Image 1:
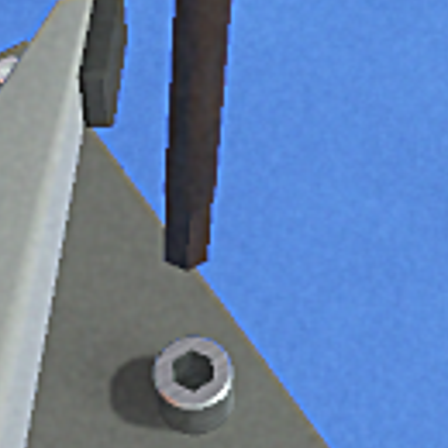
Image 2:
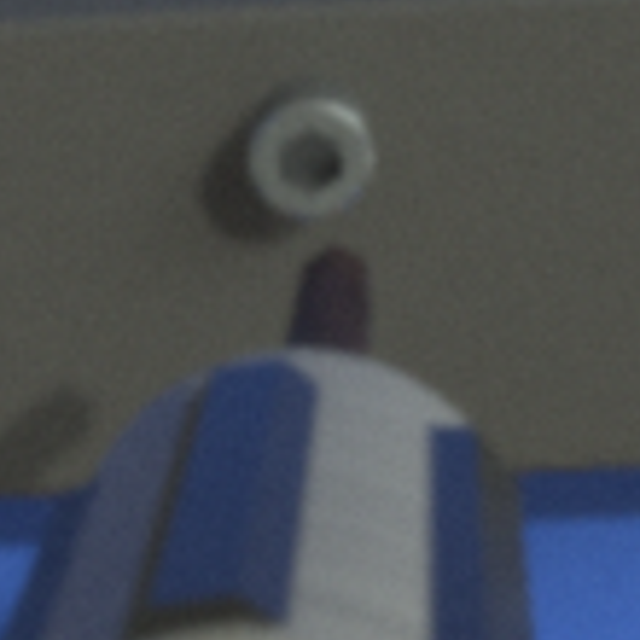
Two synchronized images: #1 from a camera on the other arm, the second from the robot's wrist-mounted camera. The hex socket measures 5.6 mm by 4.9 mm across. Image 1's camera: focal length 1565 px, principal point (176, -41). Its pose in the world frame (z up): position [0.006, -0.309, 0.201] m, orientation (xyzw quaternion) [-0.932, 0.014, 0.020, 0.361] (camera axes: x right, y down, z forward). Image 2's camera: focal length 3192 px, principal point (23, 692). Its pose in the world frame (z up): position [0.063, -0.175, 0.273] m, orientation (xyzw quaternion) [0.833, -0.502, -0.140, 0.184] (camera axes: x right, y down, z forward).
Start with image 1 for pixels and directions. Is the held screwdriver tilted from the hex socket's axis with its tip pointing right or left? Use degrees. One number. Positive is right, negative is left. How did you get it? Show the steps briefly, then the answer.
Tip at (185, 253)
30 mm back along its center line: (199, 50)
If it were straight, that would be at (171, 80)
The difference has a component of 30.5 px right
At about 10.72 px/mm, that's 30.5 / 10.72 = 2.8 mm
Its tail end leans asin(2.8 / 30) = 5° that way, so its tip points left
Answer: -5
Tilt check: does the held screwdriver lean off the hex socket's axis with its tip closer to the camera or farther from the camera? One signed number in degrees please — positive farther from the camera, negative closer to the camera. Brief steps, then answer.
Tip at (185, 253)
30 mm back along its center line: (199, 50)
If it were straight, that would be at (171, 80)
The difference has a component of 30.0 px farther from the camera
At about 8.41 px/mm, that's 30.0 / 8.41 = 3.6 mm
Its tail end leans asin(3.6 / 30) = 7° that way, so its tip points closer to the camera
Answer: -7
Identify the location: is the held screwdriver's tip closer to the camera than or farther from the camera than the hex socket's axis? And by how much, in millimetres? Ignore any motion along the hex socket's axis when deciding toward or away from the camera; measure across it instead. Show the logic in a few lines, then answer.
Image 1: tip at (185, 253), hex socket at (192, 370)
Image 2: tip at (335, 279), hex socket at (310, 161)
Let g be the gap along the axis, d the offset away from image 1's camera, and s the offset to the right in image 1
s ≈ 0.3 mm
In image 1 it looks 12.1 mm out along the axis: 0.46 g + 0.89 d = 12.1
In image 2 it looks 8.4 mm out along the axis: 0.3 g - 0.51 d - 0.81 s = 8.4
Solving: g = 27.6 mm, d = -0.7 mm
Answer: 0.7 mm closer
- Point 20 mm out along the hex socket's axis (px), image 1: (185, 284)
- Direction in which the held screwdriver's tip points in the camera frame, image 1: [-0.04, 0.76, 0.65]
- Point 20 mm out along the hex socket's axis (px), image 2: (319, 243)
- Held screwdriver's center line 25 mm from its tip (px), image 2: (325, 357)
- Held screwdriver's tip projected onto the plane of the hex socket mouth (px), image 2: (322, 163)
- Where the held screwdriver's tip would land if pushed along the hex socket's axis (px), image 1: (195, 376)
